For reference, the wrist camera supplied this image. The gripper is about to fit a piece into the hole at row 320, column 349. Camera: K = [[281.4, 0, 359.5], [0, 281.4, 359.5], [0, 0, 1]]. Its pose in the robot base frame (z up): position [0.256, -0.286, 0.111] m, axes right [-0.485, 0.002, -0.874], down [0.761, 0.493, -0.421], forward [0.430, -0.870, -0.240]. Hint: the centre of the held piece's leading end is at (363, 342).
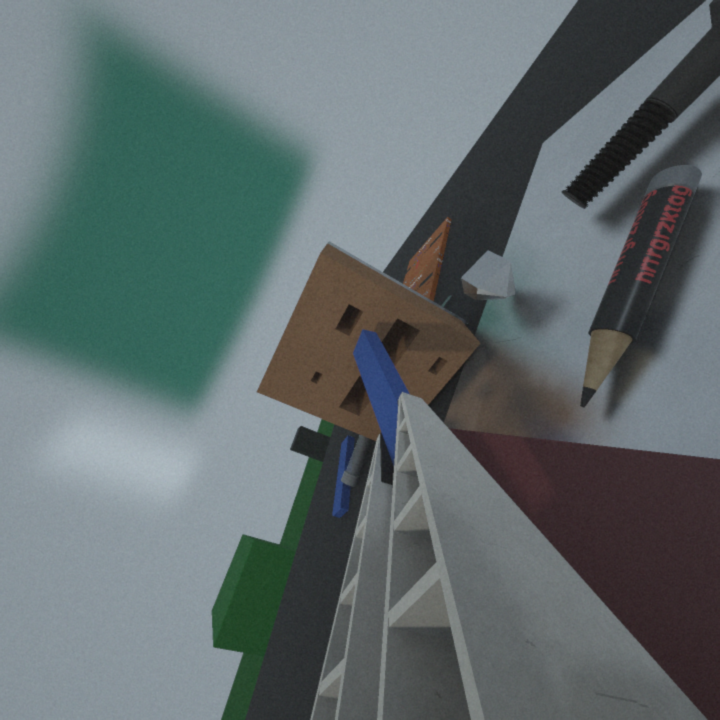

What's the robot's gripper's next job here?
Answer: Swing the piece's back end 12° to the left and 5° nearer to the camera, pivoting on its leading end. Turn it 9° clockwise, as seen from its back end. Move the piece 9 mm to the left and 11 mm nearer to the camera. Then slide it straight in.

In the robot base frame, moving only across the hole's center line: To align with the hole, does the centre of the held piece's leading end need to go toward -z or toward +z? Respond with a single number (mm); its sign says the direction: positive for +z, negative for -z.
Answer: 13

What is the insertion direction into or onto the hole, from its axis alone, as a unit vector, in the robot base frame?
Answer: [0.00, -1.00, 0.00]

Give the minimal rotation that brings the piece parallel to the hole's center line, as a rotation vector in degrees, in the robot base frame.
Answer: [13, 0, -2]

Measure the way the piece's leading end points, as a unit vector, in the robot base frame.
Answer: [0.03, -0.97, 0.23]

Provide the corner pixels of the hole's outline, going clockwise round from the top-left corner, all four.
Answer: (348, 303), (363, 311), (349, 336), (335, 328)

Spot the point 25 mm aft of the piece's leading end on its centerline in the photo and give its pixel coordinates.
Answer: (374, 366)

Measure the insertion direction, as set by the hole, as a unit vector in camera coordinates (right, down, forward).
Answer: [0.00, -0.49, 0.87]

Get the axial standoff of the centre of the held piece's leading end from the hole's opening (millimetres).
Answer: 8

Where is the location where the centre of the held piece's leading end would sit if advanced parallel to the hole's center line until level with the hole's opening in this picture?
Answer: (363, 336)
